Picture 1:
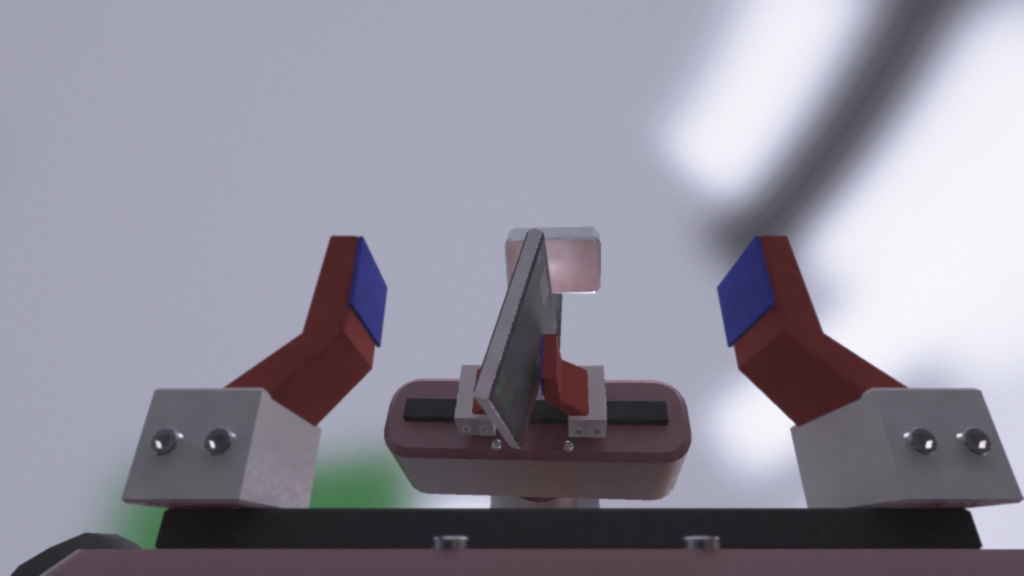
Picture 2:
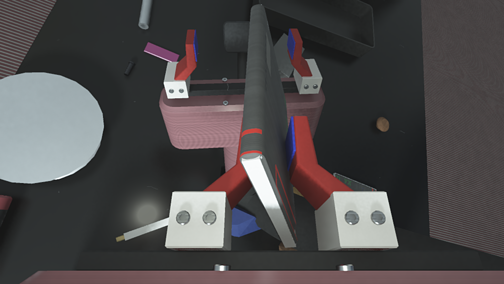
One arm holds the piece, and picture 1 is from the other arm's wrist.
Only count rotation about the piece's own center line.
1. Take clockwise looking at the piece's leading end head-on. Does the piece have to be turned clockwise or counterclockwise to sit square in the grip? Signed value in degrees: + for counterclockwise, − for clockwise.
15
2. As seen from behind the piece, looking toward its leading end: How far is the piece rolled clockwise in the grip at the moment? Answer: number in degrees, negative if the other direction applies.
-15
